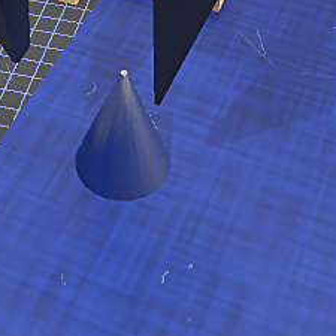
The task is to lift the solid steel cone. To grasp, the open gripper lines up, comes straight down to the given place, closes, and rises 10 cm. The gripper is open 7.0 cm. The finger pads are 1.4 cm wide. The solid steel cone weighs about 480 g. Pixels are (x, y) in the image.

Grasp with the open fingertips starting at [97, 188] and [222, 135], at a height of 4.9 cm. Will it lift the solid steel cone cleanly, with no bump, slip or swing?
No
